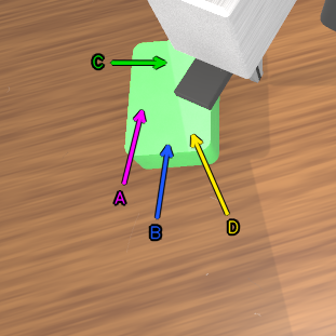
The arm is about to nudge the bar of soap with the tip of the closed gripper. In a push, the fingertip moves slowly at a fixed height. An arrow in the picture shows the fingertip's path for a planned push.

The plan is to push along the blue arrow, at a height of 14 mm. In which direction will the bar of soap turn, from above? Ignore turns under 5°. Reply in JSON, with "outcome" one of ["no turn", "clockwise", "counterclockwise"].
{"outcome": "no turn"}
